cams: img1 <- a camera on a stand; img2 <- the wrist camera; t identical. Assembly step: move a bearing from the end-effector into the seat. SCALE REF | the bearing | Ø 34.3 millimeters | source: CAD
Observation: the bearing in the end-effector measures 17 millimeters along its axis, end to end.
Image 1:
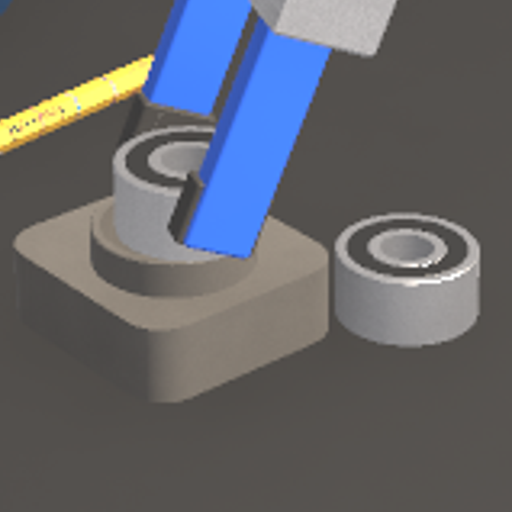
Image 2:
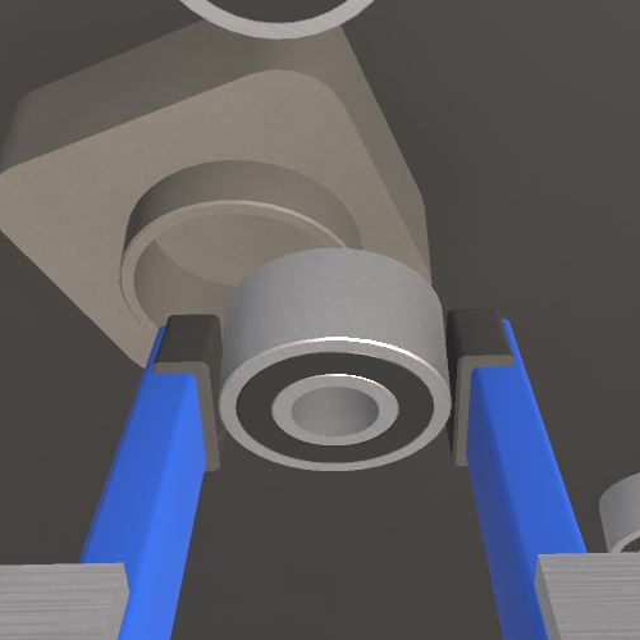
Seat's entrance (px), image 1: [173, 222]
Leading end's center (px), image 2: [334, 324]
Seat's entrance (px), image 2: [242, 292]
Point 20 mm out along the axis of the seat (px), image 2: [235, 392]
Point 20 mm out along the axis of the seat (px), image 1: [172, 145]
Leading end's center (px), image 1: [190, 224]
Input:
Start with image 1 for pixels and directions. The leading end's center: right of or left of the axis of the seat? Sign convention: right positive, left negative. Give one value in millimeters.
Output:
3.8
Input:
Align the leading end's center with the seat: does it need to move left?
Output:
Yes
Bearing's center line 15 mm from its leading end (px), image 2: [335, 402]
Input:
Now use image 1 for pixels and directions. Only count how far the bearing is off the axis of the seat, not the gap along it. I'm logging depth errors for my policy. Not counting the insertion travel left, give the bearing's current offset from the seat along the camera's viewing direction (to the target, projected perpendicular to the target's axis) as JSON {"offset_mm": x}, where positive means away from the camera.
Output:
{"offset_mm": -14.4}
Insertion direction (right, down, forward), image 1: [0.02, 0.92, 0.38]
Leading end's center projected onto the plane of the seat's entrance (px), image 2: [333, 292]
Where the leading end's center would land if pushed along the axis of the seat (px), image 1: [190, 251]
